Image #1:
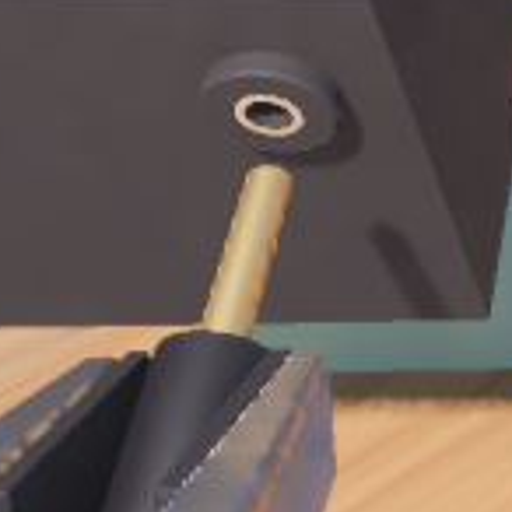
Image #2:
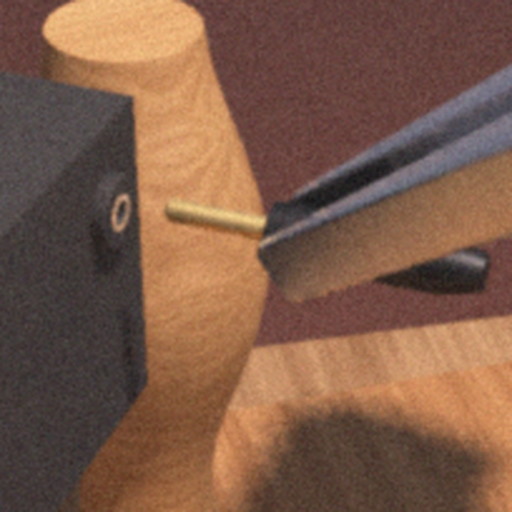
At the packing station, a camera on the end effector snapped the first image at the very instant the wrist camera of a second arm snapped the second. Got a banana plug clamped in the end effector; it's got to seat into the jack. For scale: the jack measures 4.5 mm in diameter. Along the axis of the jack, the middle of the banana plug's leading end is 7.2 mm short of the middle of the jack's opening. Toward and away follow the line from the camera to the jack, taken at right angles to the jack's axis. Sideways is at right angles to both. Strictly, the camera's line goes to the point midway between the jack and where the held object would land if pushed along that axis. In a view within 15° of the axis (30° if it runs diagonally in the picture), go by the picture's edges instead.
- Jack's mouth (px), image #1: [268, 115]
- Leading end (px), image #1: [272, 173]
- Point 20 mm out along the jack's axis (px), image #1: [210, 307]
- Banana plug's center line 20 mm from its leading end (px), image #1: [210, 381]
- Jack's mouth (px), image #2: [121, 212]
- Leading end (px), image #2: [167, 209]
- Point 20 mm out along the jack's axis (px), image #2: [236, 236]
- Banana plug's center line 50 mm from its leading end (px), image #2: [467, 269]
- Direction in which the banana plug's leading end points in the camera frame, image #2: [-0.95, -0.20, 0.25]
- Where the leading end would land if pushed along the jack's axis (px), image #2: [126, 201]
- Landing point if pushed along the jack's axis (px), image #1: [291, 109]
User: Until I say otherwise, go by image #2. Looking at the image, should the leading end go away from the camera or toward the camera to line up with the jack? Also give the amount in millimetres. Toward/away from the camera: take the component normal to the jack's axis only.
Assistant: Toward, 1 mm
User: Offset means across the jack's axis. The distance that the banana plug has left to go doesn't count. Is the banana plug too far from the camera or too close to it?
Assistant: Too far from the camera, by 1 mm.
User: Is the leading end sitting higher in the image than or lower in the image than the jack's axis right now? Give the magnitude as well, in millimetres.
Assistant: Higher, 2 mm
